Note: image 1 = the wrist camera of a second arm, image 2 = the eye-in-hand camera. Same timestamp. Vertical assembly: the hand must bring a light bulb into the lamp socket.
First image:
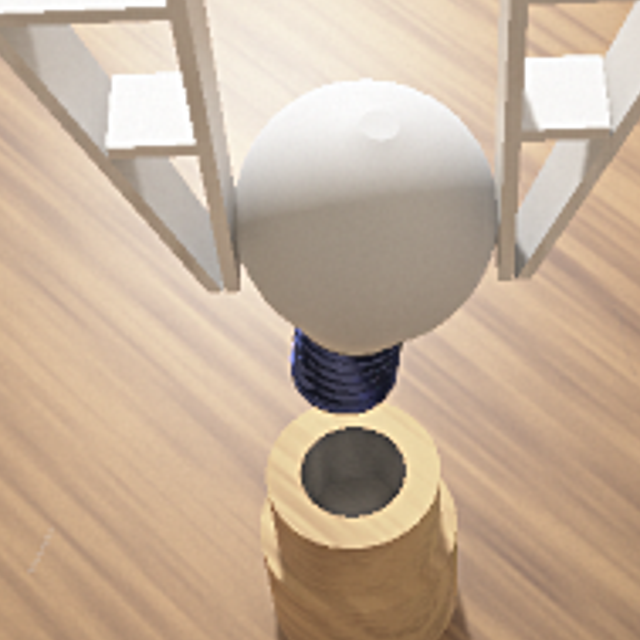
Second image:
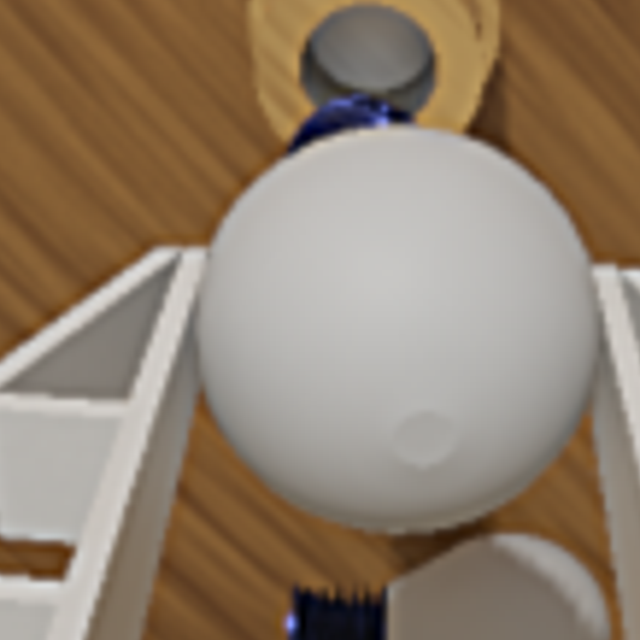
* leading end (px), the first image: [343, 373]
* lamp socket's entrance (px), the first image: [353, 471]
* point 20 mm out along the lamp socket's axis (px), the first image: [343, 378]
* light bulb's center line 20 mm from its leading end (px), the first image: [359, 260]
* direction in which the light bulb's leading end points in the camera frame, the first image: [-0.11, 0.53, 0.84]
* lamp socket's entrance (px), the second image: [368, 69]
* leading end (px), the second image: [357, 163]
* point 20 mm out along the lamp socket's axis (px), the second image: [358, 152]
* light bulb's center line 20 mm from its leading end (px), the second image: [385, 278]
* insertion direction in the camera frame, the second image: [-0.02, -0.31, 0.95]
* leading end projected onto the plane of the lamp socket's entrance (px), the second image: [368, 72]
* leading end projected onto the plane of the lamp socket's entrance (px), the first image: [353, 473]

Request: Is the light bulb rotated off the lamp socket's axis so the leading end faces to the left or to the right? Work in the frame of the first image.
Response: left

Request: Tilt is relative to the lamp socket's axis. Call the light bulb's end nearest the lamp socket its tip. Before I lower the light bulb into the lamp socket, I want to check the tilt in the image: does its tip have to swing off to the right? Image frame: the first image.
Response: Yes

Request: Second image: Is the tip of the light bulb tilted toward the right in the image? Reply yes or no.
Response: no

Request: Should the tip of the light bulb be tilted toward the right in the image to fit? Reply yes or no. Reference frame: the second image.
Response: yes
